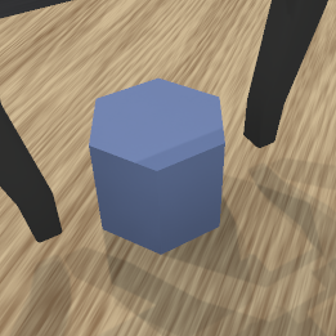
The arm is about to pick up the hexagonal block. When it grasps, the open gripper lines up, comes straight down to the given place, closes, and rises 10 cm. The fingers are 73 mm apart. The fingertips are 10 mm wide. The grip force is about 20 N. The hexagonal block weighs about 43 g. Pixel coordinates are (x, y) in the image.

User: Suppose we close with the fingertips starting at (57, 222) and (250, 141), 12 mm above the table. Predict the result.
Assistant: It's held firmly, and lifts cleanly.
